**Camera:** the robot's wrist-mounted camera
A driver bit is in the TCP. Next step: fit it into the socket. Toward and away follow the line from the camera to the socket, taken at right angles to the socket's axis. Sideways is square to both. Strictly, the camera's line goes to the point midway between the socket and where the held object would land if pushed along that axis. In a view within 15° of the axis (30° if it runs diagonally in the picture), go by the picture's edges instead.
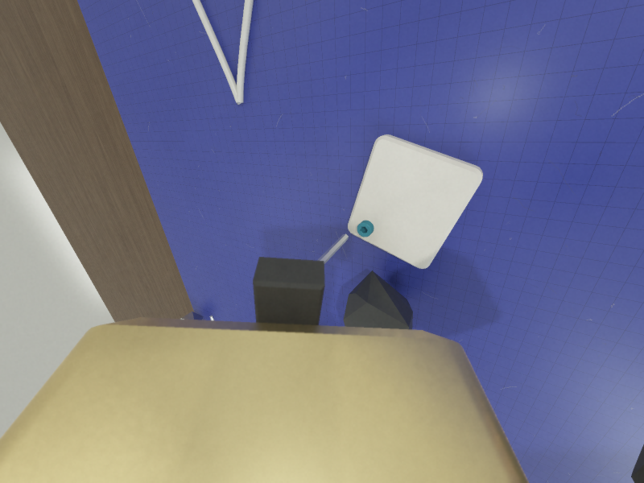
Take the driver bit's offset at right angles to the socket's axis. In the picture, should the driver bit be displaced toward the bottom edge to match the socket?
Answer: Yes

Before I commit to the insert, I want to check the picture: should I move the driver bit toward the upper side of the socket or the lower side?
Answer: Move it toward the lower side in the picture.

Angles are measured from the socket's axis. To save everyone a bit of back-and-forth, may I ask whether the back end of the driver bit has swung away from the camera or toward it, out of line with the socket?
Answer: Away

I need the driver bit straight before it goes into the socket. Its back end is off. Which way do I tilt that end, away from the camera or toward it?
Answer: Toward the camera.

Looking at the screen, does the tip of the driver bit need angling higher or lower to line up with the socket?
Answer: Lower

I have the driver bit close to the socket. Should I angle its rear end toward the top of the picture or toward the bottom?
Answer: Top

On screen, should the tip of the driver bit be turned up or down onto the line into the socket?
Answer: down

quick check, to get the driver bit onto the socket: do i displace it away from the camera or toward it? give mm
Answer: toward the camera, 4 mm

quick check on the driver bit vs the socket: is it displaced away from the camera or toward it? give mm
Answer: away from the camera, 4 mm
